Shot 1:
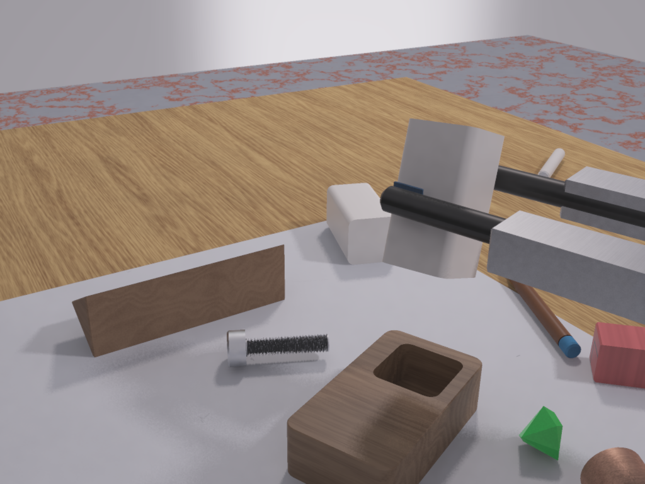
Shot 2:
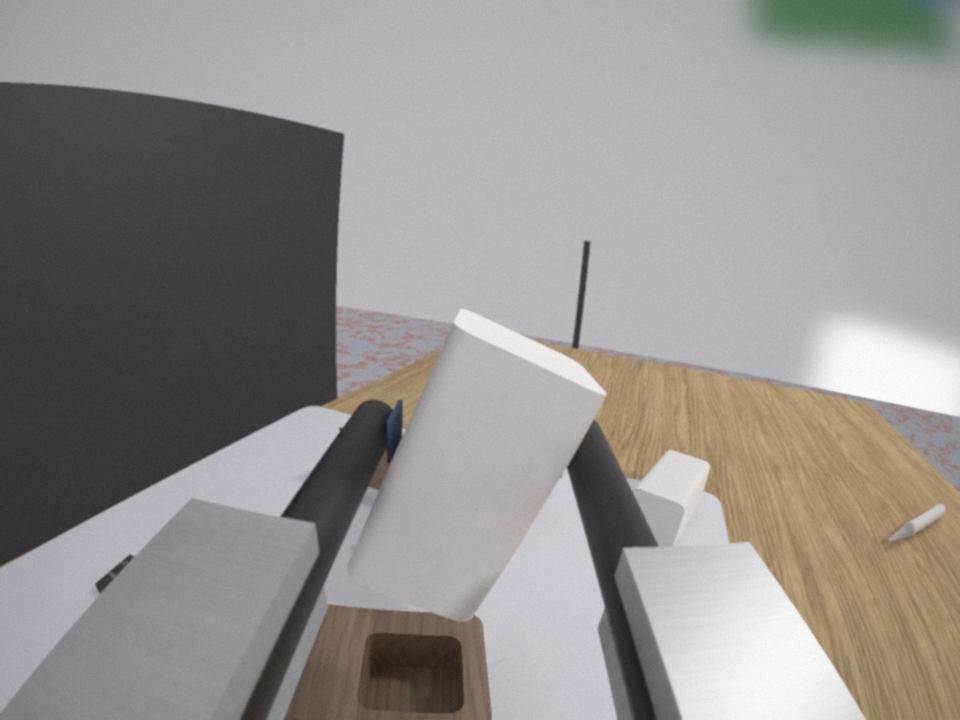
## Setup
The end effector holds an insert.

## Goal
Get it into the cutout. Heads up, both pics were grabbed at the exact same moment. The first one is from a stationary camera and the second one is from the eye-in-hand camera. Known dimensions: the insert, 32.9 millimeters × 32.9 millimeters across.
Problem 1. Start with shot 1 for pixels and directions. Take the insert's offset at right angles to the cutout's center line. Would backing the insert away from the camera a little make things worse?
Yes
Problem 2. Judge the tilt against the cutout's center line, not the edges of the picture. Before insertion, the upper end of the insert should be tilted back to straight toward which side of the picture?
Left
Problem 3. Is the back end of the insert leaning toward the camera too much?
No
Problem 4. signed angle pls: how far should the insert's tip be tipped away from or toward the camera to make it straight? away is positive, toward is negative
+20°
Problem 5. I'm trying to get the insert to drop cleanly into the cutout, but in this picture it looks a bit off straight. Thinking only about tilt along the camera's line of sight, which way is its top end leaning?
Away from the camera
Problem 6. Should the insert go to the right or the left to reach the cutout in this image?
The left
